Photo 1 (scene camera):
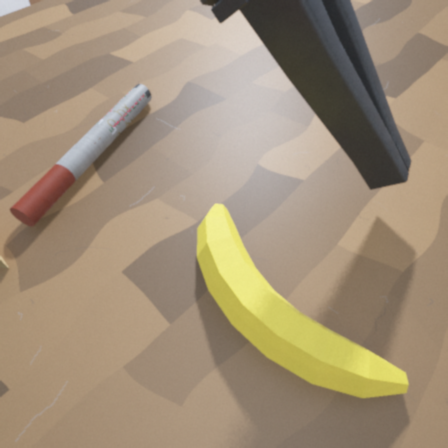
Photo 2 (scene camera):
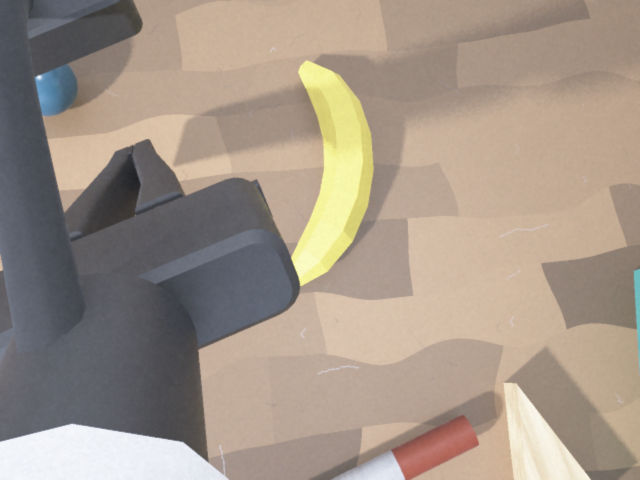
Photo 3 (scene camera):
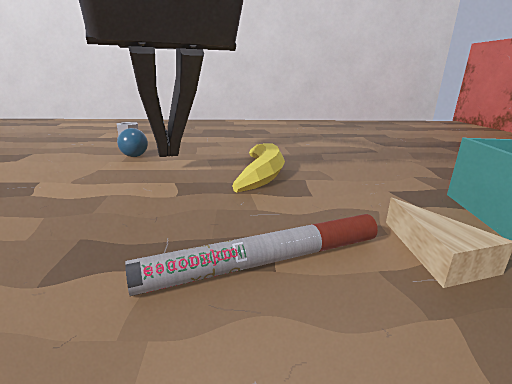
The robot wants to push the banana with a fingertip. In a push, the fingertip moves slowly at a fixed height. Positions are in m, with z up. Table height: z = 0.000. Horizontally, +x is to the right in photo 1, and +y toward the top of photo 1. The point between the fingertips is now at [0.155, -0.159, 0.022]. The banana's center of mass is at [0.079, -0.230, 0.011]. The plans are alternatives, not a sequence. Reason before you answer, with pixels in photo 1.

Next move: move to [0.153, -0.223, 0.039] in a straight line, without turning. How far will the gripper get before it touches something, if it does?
Path of the gripper's tip: [390, 174] to [440, 252]
Height above the table: 0.022 m to 0.039 m
Nothing is in the way.
Answer: All the way

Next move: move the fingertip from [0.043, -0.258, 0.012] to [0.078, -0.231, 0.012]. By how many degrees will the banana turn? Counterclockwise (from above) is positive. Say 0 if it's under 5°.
Center of mass: [264, 299]
Path: [184, 359] to [261, 299]
The line of the push goes through the center of mass.
That leaves almost no lever to turn it.
Answer: 0

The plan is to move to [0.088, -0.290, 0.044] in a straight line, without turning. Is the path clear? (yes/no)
Path of the gripper's tip: [390, 174] to [313, 430]
Height above the table: 0.022 m to 0.044 m
Nothing is in the way.
Answer: yes
